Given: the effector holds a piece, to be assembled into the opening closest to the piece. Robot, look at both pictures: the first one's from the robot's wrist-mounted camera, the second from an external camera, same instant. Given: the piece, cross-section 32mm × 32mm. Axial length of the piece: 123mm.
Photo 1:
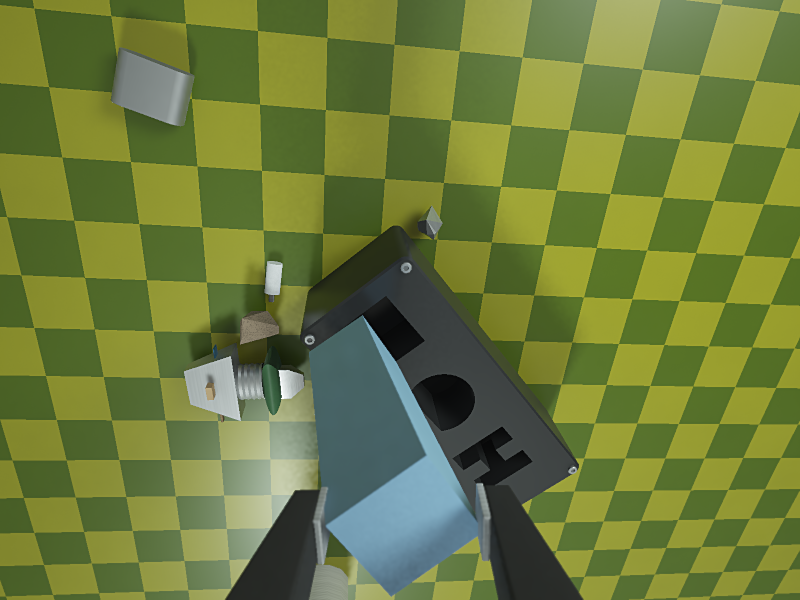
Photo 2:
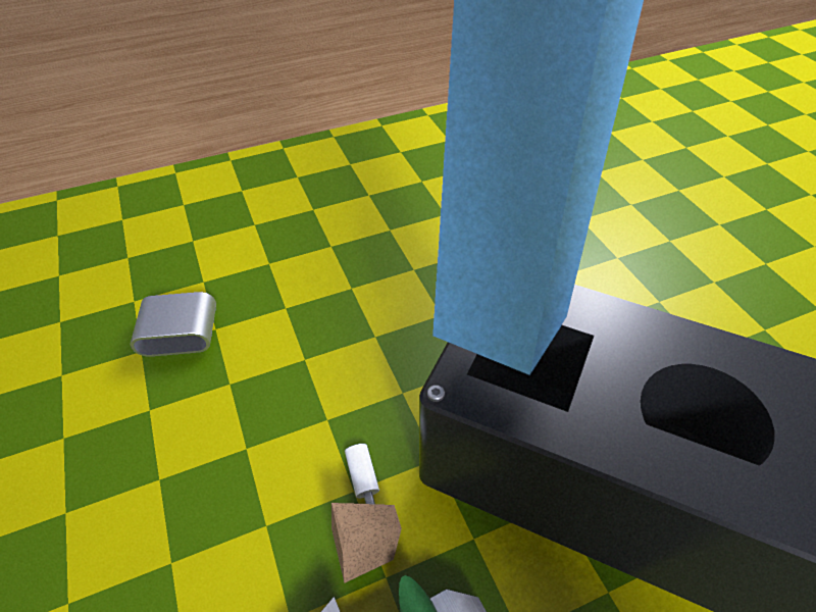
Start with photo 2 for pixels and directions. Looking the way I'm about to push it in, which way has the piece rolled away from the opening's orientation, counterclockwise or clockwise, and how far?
Clockwise, 5.9°.

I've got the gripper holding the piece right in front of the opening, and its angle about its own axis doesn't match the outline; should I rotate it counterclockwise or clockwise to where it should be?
Rotate it 5.9° counterclockwise.

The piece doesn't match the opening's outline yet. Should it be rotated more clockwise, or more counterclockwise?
It should be rotated more counterclockwise.

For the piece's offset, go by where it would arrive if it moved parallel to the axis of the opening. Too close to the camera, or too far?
Too close.

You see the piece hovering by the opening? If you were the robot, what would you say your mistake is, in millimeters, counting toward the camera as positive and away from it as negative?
+9.1 mm

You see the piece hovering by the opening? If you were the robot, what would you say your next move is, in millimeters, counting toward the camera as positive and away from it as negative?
-9.1 mm

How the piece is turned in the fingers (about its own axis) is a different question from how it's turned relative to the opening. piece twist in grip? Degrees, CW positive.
-30.7°

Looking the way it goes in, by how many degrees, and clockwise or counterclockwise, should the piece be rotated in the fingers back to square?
It should be rotated 30.7° clockwise back to square.

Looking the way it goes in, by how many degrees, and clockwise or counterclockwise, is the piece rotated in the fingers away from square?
It's rotated 30.7° counterclockwise away from square.

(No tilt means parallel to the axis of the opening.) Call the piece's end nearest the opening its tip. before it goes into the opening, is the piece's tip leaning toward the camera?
yes

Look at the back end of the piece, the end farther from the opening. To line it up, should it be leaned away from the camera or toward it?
Toward it

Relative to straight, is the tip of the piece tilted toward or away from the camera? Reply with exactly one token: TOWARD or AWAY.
TOWARD

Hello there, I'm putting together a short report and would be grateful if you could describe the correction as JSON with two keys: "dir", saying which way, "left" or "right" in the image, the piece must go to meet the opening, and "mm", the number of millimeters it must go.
{"dir": "right", "mm": 11.7}

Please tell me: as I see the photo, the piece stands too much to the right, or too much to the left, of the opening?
Too much to the left
